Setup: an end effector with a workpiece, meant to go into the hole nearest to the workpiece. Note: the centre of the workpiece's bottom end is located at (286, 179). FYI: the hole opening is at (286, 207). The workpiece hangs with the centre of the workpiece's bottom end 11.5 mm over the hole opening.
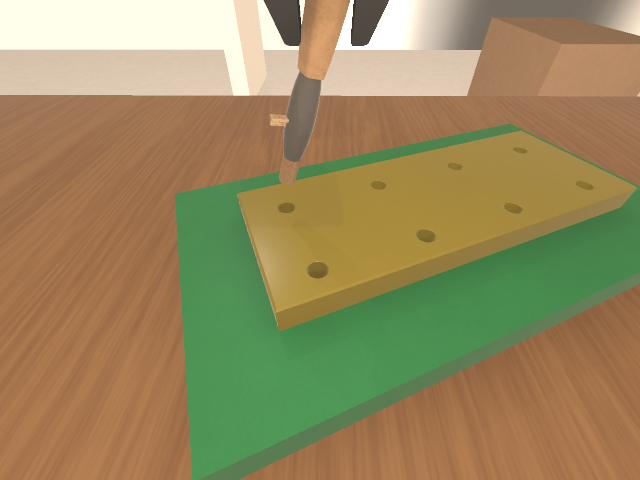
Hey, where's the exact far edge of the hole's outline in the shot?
(286, 202)
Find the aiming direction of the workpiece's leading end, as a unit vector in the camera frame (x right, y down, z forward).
[-0.27, 0.66, 0.70]
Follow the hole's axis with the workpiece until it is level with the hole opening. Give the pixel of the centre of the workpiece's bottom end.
(289, 207)
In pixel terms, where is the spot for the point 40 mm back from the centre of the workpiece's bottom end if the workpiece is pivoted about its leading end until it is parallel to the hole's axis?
(270, 34)
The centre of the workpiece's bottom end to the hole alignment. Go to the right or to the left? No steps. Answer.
Left
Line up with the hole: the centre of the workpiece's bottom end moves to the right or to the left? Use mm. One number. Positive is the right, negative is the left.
-1.2
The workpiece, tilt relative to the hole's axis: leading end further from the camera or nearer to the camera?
Further
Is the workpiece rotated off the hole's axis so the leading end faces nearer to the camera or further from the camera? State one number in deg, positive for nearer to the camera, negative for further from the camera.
-5
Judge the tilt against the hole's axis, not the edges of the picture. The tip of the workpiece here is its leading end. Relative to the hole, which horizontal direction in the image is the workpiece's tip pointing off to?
Left
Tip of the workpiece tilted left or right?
Left
